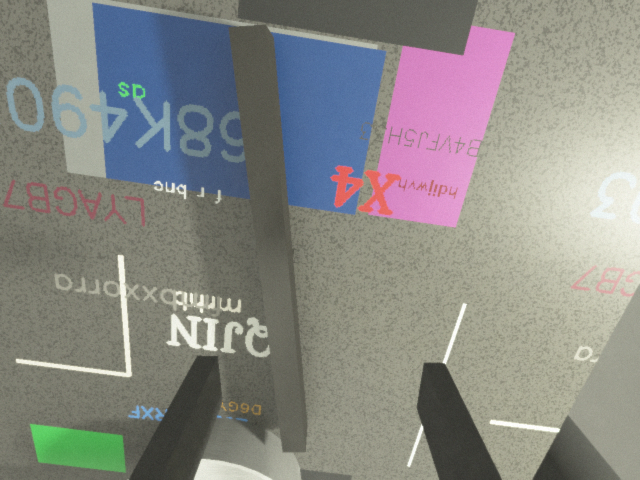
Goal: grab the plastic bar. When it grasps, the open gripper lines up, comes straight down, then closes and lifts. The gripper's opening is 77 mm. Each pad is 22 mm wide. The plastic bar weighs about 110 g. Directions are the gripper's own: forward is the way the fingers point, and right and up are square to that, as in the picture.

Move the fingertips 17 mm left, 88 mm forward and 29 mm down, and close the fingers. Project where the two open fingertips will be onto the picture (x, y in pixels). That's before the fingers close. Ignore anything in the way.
(239, 313) and (353, 316)

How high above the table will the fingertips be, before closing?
12 mm

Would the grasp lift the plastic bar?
Yes.
